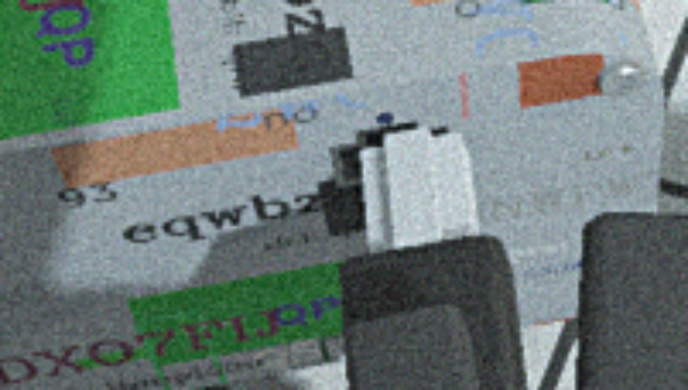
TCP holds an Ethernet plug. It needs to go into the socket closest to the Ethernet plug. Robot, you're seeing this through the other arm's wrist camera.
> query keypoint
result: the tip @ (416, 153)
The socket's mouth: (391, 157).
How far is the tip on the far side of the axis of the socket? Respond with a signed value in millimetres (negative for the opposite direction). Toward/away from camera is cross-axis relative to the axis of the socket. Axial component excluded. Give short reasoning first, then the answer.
Tip at (416, 153), socket at (391, 157)
Gap along the axis ≈ 2.0 mm
Pushed straight in, it lands at (413, 139)
Its miss has a component of 13.4 px towards the camera
Scale that way ≈ 4.64 px/mm
Offset = 13.4 / 4.64 = 2.9 mm
Answer: -2.9
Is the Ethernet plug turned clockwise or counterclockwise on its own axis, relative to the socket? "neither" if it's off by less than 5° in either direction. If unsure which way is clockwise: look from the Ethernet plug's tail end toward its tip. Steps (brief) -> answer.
Across its tip, its midline runs from (367, 162) to (464, 144)
Matched to the socket, that would run from (366, 159) to (465, 148)
So it's rolled about 8° counterclockwise
Answer: counterclockwise
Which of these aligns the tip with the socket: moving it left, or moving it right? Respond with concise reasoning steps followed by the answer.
Tip at (416, 153), socket at (391, 157)
Gap along the axis ≈ 2.0 mm
Pushed straight in, it lands at (413, 139)
Its miss has a component of 24.8 px right
Scale that way ≈ 8.5 px/mm
Offset = 24.8 / 8.5 = 2.9 mm
Answer: left
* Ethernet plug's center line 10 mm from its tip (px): (423, 228)
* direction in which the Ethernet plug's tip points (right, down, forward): [-0.11, -0.87, 0.48]
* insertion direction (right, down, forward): [-0.19, -0.84, 0.50]
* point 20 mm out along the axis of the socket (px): (418, 303)
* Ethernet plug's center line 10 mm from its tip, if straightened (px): (430, 226)
